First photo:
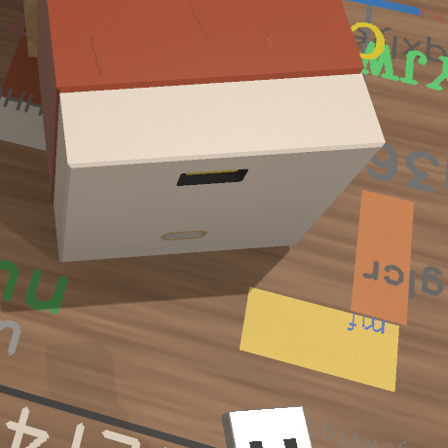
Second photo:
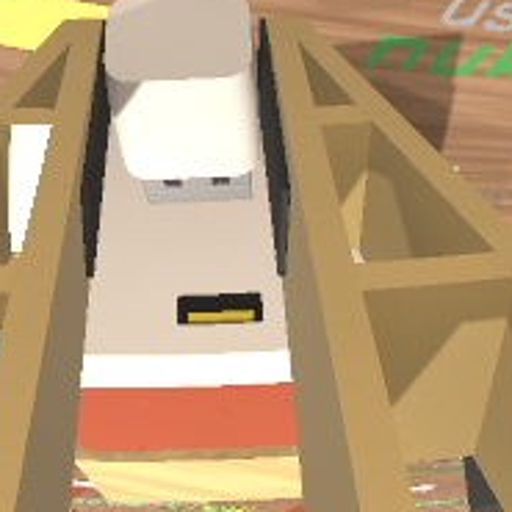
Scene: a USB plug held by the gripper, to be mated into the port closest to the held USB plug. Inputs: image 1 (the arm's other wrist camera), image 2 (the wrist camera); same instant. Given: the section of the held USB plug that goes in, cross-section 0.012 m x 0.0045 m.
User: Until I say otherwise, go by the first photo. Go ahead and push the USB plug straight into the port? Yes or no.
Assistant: Yes. It's lined up and straight, so guide it straight in.
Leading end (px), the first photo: [261, 410]
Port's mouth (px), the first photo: [212, 177]
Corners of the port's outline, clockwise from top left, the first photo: [181, 173], [249, 168], [241, 181], [175, 186]
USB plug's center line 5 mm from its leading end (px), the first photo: [268, 443]
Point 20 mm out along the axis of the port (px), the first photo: [233, 279]
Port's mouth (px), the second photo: [219, 309]
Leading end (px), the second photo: [199, 186]
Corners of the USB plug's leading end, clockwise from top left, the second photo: [148, 171], [251, 167], [252, 200], [147, 205]
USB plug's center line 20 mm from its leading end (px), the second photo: [187, 99]
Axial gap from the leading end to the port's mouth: 42 mm
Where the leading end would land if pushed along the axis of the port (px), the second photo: [219, 308]
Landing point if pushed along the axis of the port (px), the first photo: [212, 177]
